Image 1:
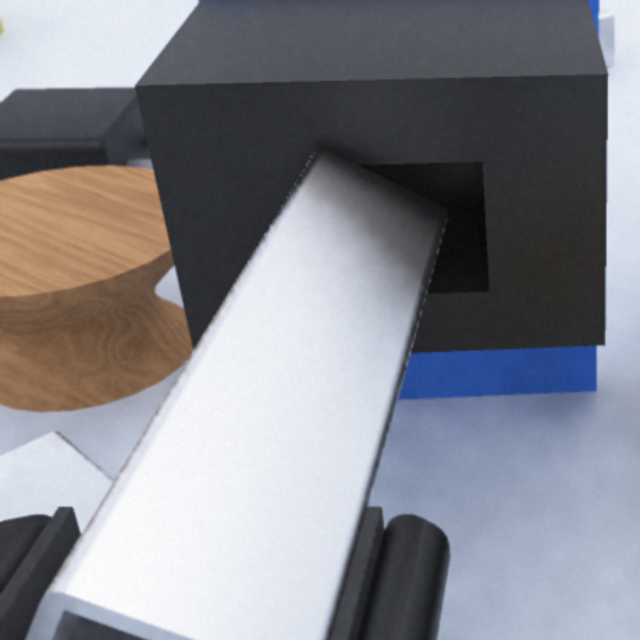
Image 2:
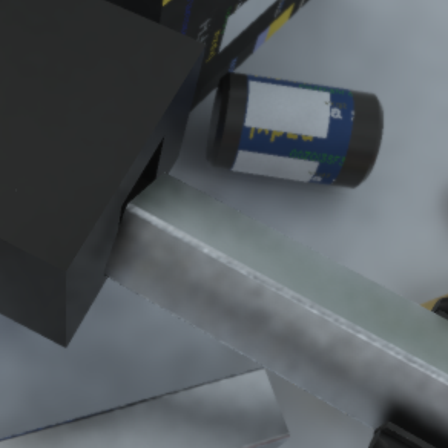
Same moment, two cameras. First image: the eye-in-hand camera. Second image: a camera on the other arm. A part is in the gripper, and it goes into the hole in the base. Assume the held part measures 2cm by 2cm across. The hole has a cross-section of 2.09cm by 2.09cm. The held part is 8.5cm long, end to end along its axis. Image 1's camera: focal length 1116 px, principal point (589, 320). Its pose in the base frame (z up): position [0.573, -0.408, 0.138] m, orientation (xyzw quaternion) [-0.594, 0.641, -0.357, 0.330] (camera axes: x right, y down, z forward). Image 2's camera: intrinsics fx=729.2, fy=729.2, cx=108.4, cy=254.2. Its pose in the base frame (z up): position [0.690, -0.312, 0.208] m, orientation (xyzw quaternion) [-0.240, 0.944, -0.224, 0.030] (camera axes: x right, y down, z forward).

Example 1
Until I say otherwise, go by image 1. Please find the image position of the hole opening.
(412, 231)
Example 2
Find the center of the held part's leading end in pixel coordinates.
(356, 237)
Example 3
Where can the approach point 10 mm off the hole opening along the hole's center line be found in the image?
(408, 265)
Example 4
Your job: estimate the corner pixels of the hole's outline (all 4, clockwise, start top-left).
(329, 166), (482, 161), (489, 291), (347, 296)
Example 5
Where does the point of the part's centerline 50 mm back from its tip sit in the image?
(266, 445)
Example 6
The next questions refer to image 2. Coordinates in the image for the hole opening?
(139, 194)
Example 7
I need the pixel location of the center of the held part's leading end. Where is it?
(134, 223)
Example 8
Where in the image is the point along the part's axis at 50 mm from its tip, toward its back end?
(340, 336)
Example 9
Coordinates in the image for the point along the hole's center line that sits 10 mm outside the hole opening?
(178, 213)
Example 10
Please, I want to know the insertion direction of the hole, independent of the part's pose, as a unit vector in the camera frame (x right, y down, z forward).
[-0.88, -0.44, 0.16]
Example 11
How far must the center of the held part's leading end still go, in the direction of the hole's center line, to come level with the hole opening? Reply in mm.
2.5 mm
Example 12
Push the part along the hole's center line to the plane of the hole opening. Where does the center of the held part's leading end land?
(124, 218)
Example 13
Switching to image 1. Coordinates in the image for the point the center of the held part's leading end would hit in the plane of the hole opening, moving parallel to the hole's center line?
(358, 229)
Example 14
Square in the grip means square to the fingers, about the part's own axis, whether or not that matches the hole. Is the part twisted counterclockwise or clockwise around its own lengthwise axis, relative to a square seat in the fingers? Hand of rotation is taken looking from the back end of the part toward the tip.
clockwise
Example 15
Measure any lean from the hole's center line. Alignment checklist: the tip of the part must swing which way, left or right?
left
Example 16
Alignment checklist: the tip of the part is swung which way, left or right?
right
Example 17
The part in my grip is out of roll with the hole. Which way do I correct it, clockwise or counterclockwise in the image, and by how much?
Counterclockwise, by 28°.
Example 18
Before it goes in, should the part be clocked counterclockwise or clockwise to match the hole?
counterclockwise
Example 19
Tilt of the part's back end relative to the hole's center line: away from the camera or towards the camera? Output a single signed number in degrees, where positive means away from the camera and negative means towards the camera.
-2
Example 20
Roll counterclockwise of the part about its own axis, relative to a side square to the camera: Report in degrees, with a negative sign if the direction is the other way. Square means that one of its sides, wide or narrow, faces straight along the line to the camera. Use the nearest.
-2
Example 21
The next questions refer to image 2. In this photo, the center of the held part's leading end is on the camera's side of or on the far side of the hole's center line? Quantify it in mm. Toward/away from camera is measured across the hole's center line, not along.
camera's side, 4.2 mm
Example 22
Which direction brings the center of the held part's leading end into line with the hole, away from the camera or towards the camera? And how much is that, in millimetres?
away, 4.2 mm
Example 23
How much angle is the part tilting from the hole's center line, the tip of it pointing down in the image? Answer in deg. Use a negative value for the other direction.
-3
